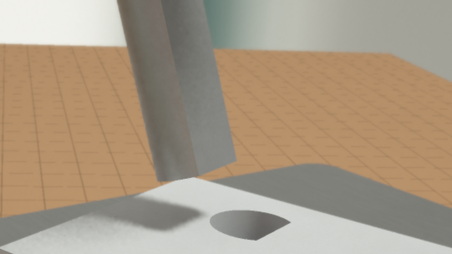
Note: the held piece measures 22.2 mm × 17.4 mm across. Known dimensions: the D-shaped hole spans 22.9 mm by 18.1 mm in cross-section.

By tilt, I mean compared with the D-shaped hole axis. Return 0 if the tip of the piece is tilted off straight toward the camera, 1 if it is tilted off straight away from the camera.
0

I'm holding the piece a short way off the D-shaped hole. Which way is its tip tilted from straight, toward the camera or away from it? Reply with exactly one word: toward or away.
toward

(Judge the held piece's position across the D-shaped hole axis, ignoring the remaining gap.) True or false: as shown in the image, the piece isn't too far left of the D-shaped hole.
False

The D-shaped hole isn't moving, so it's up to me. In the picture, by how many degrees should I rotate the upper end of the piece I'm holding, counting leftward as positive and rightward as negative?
-18°

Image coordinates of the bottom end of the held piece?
(198, 171)

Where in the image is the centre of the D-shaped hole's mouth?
(252, 224)

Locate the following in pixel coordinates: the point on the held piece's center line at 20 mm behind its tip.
(182, 96)

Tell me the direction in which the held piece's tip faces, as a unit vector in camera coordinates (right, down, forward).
[0.23, 0.96, 0.16]

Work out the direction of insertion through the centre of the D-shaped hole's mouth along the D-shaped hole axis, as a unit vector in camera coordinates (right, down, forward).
[-0.04, 0.93, 0.38]

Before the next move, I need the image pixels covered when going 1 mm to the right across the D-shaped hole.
3.8

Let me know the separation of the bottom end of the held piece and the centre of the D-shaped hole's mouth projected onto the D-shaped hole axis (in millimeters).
14

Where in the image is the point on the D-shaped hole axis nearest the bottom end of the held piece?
(258, 173)

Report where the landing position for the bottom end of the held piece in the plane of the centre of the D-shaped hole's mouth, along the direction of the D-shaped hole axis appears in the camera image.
(193, 222)
